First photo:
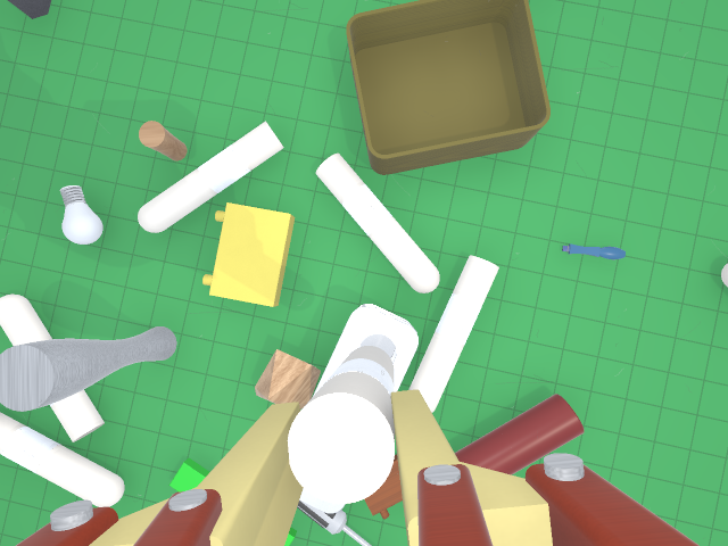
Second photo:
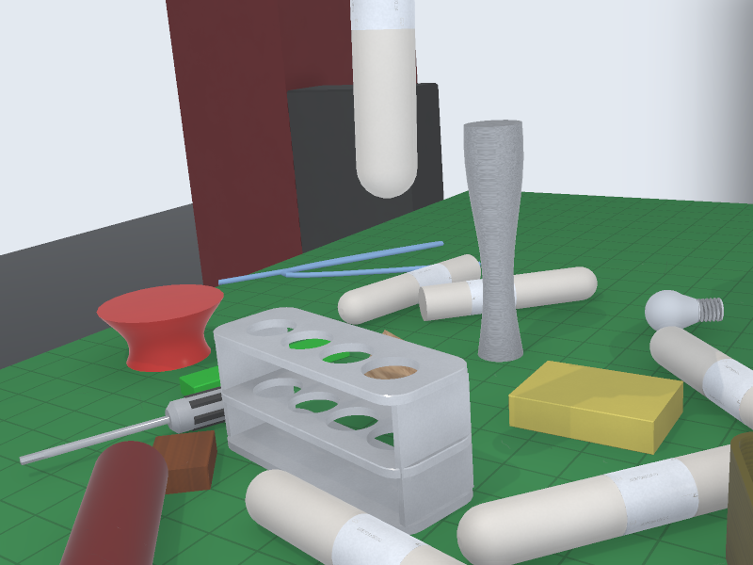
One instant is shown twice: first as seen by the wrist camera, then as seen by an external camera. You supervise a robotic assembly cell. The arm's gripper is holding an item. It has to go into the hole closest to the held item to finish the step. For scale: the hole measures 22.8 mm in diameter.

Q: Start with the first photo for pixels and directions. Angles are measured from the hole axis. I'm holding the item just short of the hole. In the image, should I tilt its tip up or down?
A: Up

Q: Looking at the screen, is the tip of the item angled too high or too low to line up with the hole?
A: Too low

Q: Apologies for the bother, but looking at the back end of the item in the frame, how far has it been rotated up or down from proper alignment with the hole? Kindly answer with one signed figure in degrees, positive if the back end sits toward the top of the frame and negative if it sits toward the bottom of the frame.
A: +2°

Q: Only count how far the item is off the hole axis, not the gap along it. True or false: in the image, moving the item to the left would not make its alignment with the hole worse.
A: False

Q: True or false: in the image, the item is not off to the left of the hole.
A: False

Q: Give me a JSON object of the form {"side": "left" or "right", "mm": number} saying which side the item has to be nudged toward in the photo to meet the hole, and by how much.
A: {"side": "right", "mm": 3}

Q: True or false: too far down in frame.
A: False

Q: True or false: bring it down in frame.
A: True
